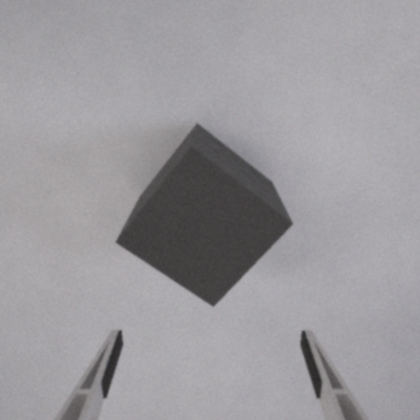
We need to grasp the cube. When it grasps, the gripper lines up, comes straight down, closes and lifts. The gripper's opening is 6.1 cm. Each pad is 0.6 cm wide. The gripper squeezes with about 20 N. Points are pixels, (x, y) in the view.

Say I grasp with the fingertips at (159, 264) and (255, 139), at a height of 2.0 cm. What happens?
It's held firmly, and lifts cleanly.
